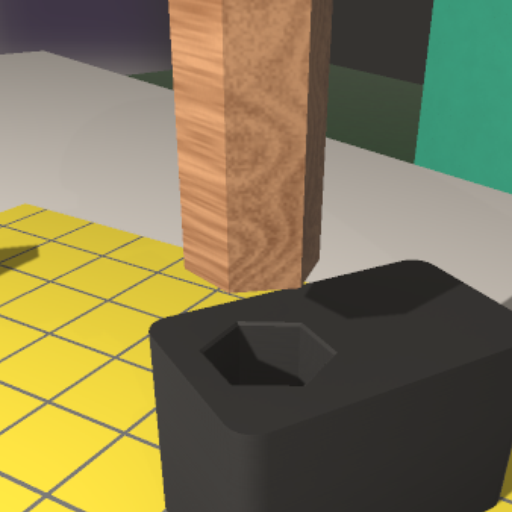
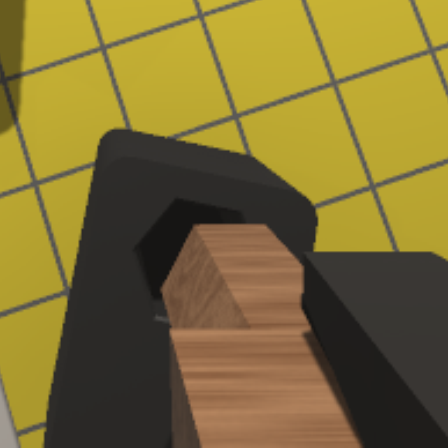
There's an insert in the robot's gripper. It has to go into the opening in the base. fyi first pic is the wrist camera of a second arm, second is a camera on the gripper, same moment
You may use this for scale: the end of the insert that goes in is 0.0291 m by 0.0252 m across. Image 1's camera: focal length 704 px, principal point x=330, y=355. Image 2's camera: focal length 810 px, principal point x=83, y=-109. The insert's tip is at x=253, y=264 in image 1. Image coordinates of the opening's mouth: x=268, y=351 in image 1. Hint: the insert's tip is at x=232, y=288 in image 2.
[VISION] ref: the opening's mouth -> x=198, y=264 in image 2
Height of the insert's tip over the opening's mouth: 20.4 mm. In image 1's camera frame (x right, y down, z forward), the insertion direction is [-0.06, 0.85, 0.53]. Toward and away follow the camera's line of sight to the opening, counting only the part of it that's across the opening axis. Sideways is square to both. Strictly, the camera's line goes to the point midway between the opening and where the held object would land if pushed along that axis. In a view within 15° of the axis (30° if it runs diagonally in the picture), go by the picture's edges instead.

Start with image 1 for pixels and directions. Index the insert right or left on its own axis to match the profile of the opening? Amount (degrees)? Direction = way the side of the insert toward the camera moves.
left, 12 degrees
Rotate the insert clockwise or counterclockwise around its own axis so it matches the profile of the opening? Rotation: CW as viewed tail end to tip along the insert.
clockwise
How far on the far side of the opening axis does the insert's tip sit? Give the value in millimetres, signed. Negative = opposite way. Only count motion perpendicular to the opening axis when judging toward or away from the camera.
3
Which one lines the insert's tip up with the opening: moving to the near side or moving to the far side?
near side
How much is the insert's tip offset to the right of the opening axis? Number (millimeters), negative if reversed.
-3
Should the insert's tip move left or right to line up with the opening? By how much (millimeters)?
right, 3 mm
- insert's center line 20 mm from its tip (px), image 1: x=253, y=171
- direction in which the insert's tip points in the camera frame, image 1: [-0.06, 0.85, 0.53]
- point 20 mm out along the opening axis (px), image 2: x=211, y=293
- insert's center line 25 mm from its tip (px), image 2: x=257, y=334
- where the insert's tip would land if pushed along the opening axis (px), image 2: x=216, y=260
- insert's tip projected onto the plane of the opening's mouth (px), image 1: x=253, y=345
